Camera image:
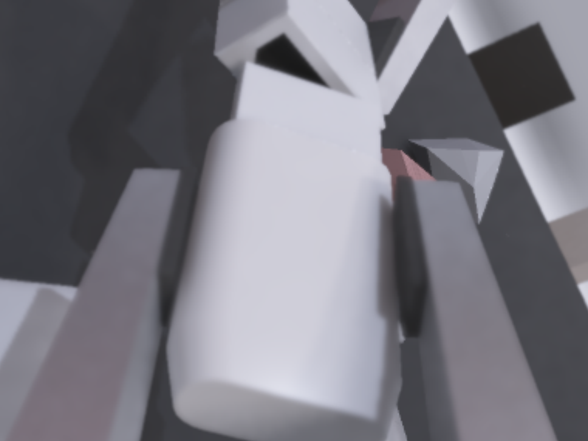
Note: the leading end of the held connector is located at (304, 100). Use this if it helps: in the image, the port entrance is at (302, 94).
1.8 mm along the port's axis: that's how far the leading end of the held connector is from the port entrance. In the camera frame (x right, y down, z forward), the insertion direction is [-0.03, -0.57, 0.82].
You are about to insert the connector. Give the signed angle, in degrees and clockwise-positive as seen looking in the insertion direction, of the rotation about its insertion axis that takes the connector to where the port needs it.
+35°
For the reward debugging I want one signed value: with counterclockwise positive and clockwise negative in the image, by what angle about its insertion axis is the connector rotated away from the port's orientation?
35°
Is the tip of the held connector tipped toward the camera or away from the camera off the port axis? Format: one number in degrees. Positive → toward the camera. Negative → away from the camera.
+3
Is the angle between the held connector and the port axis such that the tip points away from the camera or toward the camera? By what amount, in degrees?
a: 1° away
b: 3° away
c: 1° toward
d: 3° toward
d
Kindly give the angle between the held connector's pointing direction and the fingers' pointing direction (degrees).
8
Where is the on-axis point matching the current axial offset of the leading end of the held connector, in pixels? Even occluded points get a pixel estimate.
(303, 101)
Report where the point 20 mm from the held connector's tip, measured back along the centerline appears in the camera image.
(297, 203)
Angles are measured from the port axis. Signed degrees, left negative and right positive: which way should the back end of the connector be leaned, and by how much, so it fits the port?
+5°
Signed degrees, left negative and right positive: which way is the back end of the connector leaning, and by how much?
-5°
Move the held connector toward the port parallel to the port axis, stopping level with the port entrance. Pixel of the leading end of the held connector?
(304, 93)
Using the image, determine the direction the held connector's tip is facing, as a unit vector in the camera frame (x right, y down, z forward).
[0.05, -0.61, 0.79]
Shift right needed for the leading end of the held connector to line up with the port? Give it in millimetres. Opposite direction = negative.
-0.2
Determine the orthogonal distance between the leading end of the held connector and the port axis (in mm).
0.2
